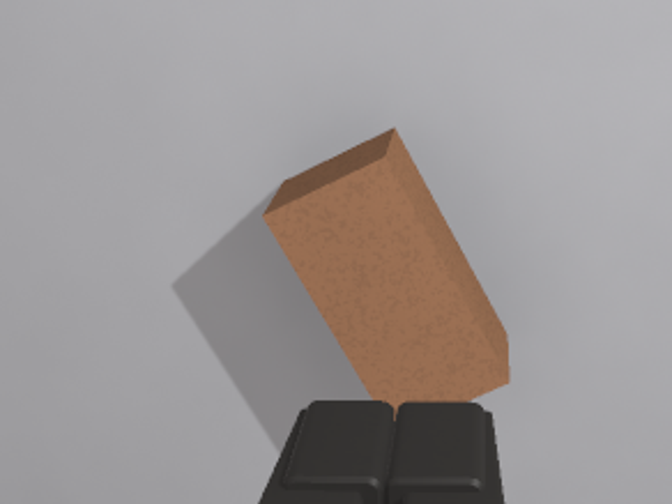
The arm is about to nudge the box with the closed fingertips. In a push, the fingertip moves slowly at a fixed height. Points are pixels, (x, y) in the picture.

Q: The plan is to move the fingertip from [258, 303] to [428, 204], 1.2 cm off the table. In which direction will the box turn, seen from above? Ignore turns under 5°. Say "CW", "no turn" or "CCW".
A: CW

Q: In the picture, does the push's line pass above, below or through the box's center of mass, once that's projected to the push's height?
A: Above it

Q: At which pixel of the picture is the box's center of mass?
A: [394, 279]

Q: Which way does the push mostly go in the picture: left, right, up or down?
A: right
